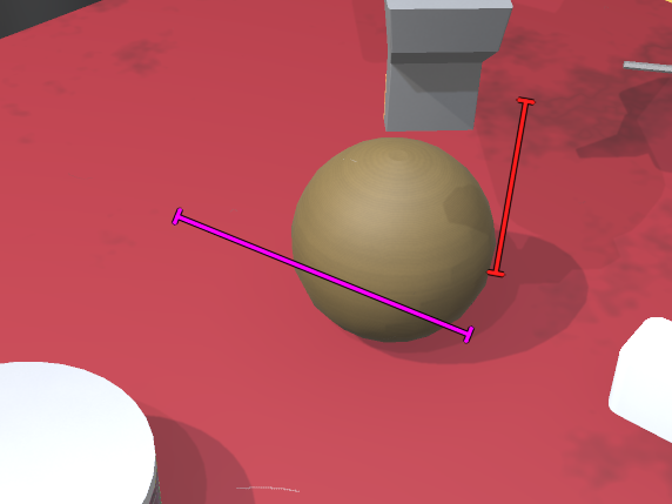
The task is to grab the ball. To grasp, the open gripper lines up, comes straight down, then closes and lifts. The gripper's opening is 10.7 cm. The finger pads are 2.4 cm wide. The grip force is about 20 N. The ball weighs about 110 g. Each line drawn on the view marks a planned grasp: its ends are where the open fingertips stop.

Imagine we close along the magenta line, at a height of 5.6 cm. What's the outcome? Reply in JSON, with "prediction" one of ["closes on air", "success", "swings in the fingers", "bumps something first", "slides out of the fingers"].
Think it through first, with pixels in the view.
Open fingertips: [177, 216] and [468, 334]
Way in: clear.
Between the pads: nothing. They close 0.9 cm to the side of it.
Answer: {"prediction": "closes on air"}
